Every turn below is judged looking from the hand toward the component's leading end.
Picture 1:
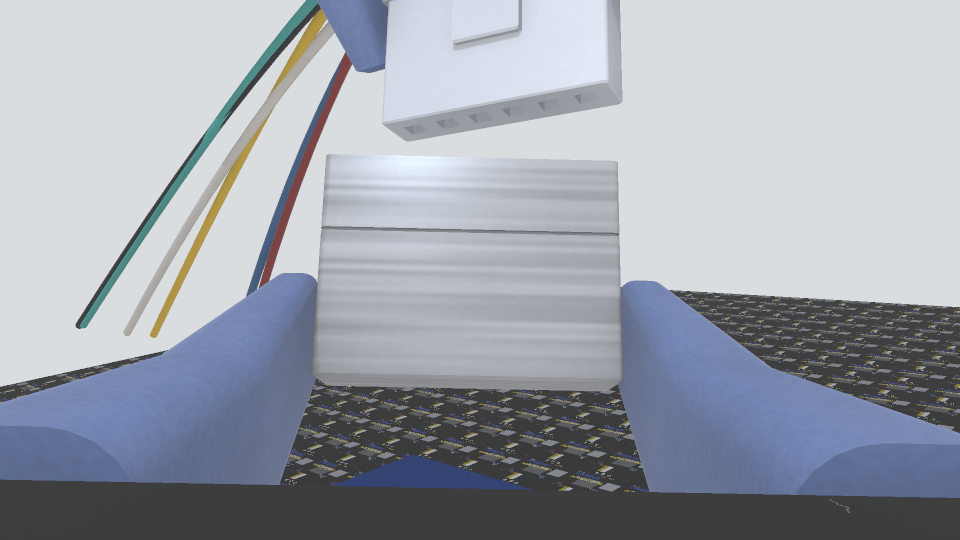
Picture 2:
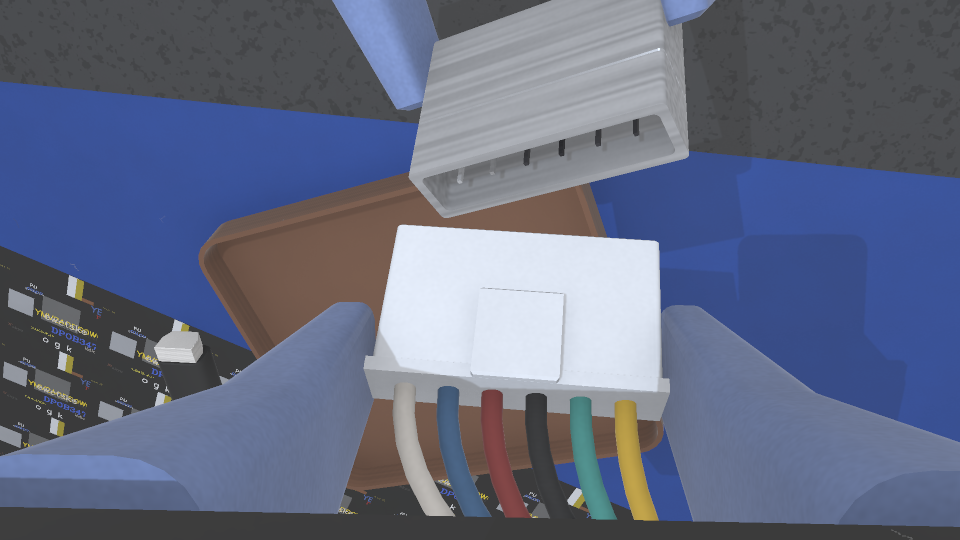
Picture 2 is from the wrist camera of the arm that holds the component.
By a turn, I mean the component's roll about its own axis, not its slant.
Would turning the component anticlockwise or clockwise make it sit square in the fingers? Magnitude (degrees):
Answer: 0.3 degrees anticlockwise
